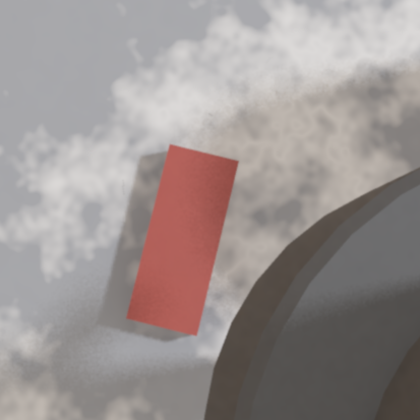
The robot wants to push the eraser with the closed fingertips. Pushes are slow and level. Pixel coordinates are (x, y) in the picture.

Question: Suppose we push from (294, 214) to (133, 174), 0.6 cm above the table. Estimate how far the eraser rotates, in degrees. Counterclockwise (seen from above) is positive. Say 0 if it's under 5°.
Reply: 54
